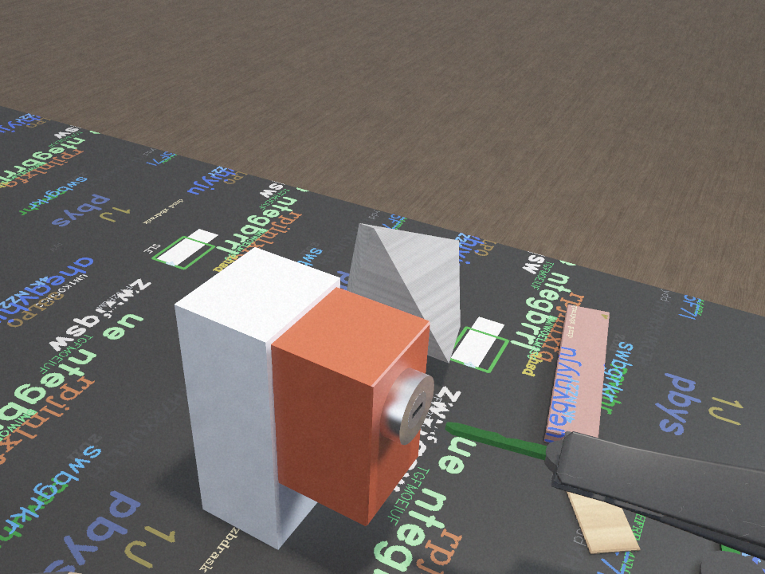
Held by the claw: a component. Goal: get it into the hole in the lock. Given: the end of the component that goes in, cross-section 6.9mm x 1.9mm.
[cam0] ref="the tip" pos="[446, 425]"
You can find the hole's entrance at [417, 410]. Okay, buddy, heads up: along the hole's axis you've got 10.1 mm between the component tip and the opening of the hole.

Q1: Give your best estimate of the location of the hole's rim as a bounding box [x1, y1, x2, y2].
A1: [411, 401, 422, 419]

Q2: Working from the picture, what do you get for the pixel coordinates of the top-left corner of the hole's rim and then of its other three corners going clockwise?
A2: [422, 401], [422, 406], [411, 419], [412, 414]

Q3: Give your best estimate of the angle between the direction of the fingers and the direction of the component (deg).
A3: 0.0°

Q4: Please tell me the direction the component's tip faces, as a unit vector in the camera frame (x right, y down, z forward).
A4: [-0.95, -0.23, 0.23]

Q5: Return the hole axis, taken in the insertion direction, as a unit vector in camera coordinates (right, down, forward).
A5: [-0.87, -0.31, 0.39]

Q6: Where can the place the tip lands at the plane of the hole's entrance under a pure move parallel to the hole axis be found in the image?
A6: [418, 414]

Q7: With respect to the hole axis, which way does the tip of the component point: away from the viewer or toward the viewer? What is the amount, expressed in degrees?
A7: toward, 9.1°

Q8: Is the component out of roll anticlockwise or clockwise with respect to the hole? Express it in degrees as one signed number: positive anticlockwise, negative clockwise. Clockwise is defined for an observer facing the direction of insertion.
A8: -20.4

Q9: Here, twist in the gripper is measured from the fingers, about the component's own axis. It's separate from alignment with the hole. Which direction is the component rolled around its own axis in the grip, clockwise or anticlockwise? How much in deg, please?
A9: anticlockwise, 29.8°

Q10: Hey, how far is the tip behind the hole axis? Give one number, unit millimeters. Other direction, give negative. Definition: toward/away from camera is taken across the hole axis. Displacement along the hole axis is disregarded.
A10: 3.2

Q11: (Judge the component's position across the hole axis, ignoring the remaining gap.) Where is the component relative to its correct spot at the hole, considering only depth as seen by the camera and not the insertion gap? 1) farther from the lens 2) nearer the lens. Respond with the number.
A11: 1

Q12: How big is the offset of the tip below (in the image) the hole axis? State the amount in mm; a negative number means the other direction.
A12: 1.0

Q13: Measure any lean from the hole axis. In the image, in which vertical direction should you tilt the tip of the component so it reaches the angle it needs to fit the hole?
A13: Up

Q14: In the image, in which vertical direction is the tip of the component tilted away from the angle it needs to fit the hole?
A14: Down
